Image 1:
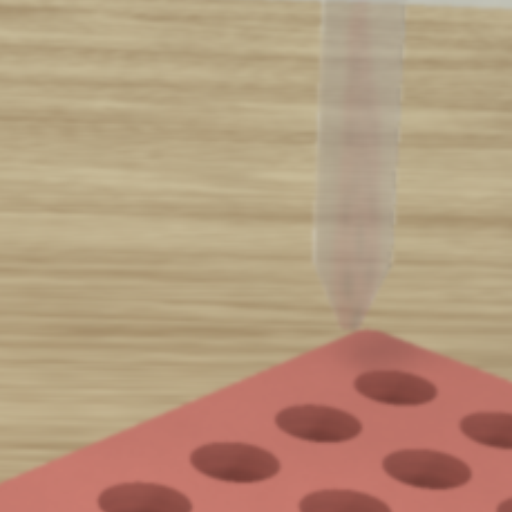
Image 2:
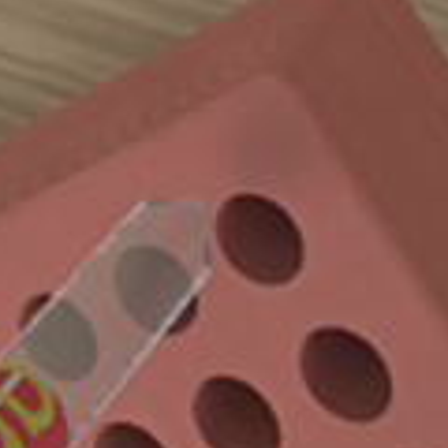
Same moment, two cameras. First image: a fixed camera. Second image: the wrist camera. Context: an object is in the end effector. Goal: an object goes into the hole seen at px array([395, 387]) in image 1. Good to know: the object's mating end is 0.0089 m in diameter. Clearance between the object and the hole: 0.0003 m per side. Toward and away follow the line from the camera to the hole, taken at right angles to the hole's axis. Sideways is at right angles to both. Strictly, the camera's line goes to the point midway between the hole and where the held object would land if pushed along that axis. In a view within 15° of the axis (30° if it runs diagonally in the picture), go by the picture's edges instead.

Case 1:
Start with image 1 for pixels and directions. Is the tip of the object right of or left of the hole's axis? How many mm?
Left, 6.1 mm
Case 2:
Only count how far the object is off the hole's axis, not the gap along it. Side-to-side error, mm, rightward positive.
-6.1 mm
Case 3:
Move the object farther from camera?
No
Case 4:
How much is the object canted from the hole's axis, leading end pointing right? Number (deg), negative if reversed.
4
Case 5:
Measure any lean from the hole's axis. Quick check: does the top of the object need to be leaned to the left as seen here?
No.
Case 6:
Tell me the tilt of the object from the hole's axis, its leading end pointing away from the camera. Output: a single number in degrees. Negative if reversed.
1
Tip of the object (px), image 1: (349, 326)
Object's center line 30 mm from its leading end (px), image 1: (361, 68)
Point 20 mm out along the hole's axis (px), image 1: (417, 220)
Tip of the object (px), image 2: (197, 210)
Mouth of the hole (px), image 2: (259, 239)
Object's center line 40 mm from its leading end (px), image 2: (26, 411)
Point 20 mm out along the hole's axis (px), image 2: (202, 338)
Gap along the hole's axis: 5.6 mm
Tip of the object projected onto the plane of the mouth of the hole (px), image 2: (213, 186)
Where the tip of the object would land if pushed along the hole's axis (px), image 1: (343, 372)
